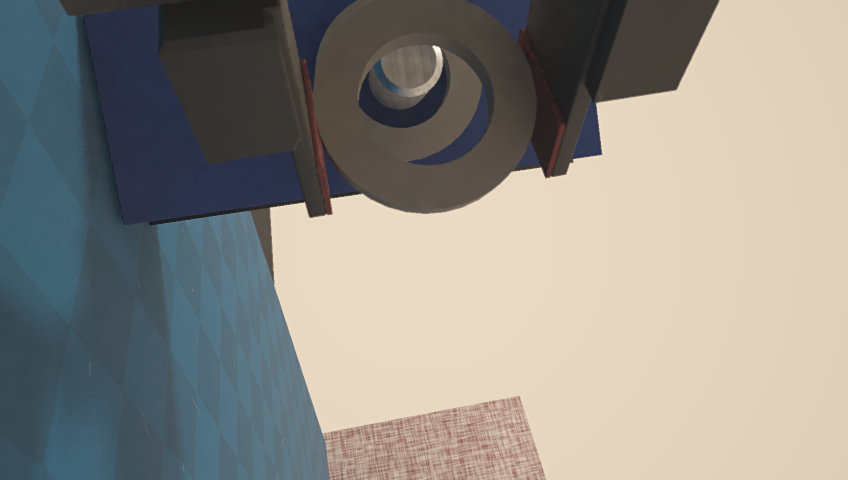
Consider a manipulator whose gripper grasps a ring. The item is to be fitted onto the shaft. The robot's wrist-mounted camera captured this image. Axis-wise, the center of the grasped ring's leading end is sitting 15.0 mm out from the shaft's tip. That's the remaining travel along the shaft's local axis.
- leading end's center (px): (423, 107)
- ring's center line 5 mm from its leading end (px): (426, 98)
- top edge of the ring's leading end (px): (421, 5)
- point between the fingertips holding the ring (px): (427, 146)
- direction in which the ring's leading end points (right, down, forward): [-0.11, 0.11, 0.99]
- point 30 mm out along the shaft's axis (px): (429, 22)
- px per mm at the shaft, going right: 4.9
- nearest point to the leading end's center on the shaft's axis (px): (417, 43)
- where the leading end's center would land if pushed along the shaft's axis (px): (414, 116)
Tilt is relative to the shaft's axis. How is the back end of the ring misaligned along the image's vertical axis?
Tilted up
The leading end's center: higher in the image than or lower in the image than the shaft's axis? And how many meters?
lower, 0.0115 m
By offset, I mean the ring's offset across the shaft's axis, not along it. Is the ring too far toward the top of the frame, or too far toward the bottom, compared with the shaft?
Too far toward the bottom
